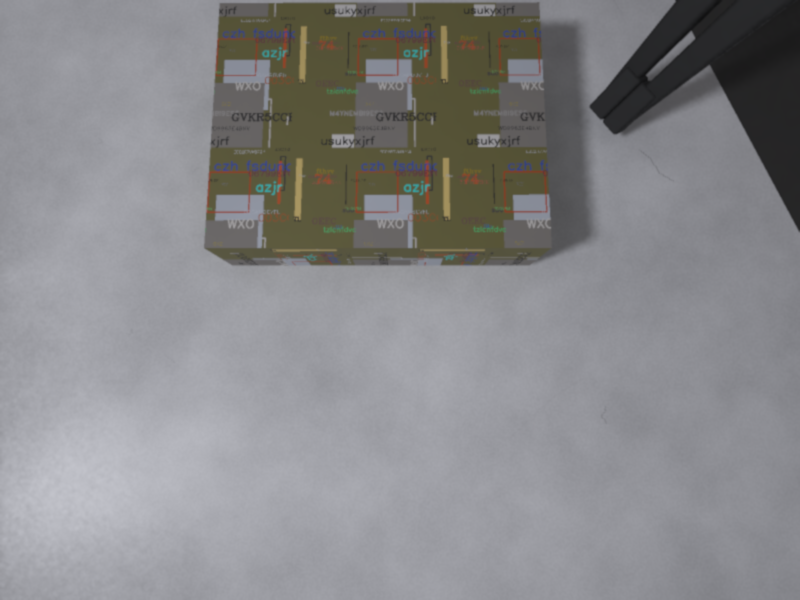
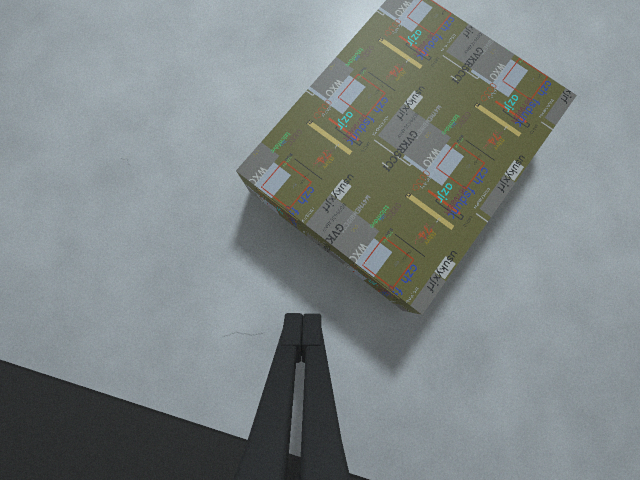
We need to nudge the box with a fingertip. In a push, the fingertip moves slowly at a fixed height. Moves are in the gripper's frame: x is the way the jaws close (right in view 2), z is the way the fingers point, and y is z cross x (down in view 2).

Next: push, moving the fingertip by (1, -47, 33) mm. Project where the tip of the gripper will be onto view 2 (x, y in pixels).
(307, 205)

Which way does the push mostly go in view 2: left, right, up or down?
up

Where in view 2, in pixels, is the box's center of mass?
(402, 146)

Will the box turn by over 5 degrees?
Yes.
